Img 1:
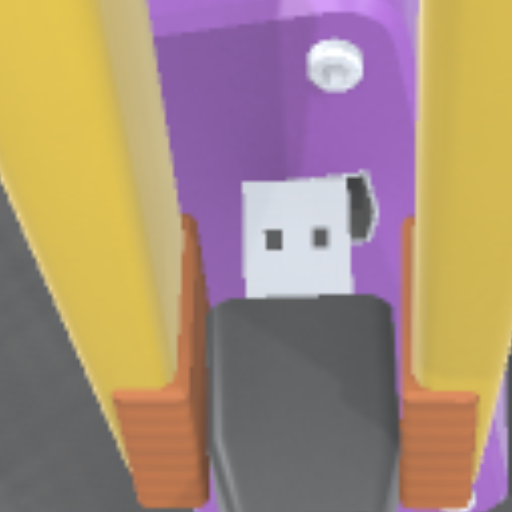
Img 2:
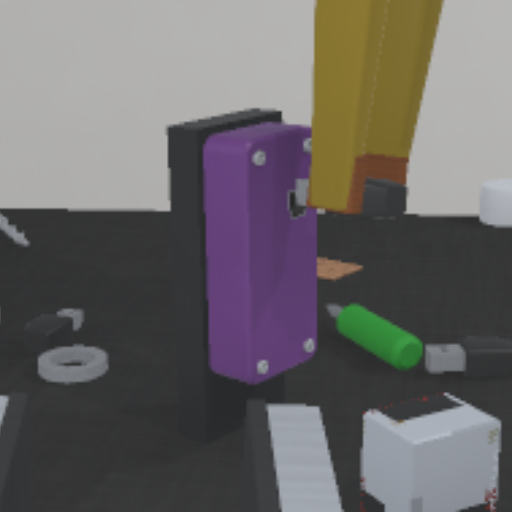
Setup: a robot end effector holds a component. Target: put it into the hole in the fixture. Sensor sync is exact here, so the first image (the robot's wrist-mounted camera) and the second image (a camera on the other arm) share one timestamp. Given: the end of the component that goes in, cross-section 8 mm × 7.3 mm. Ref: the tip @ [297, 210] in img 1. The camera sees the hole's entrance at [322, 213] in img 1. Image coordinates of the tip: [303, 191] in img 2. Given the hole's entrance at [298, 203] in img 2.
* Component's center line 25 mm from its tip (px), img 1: [306, 485]
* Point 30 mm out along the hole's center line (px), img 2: [387, 216]
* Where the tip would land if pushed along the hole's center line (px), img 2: [295, 190]
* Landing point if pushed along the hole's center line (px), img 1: [297, 182]
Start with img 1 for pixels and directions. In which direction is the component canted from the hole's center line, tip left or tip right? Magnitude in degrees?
Left, 2°
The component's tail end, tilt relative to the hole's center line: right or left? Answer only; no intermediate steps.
Right
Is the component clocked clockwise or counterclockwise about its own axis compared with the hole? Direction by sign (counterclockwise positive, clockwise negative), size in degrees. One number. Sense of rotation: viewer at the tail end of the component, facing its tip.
-10
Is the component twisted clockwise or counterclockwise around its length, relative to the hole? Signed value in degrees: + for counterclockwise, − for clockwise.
-10
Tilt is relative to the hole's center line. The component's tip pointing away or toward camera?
away
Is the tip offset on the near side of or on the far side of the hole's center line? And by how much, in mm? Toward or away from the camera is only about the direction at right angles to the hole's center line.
Near side, 4 mm
